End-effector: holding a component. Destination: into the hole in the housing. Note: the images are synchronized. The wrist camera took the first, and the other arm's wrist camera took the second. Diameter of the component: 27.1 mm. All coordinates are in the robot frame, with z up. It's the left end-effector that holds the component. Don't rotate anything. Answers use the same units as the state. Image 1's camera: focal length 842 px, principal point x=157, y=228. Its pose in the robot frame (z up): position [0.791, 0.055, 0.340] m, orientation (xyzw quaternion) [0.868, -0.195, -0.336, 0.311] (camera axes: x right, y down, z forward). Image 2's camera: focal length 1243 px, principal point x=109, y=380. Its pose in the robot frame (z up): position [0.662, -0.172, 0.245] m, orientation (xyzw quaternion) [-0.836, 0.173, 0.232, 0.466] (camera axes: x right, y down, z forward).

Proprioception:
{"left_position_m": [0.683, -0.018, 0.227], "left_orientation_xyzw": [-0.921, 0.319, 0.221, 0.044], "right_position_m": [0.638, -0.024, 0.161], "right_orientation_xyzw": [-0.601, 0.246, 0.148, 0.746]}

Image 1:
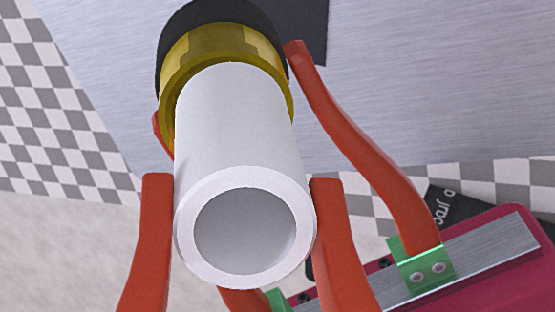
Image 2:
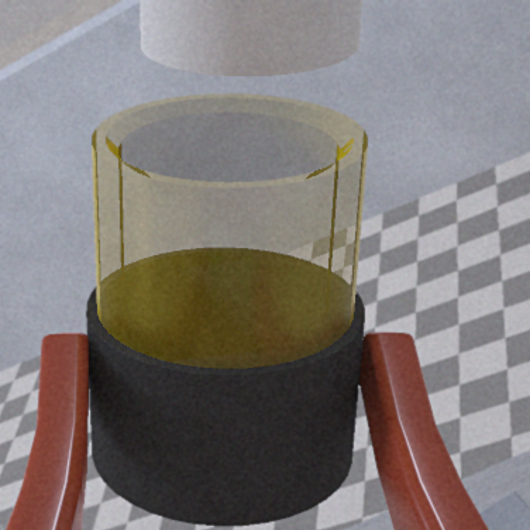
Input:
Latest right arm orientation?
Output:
[-0.601, 0.246, 0.148, 0.746]
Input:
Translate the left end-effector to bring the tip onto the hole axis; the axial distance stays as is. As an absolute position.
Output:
[0.681, -0.022, 0.229]
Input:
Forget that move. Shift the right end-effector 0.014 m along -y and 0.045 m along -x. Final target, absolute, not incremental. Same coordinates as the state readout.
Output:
[0.593, -0.038, 0.161]
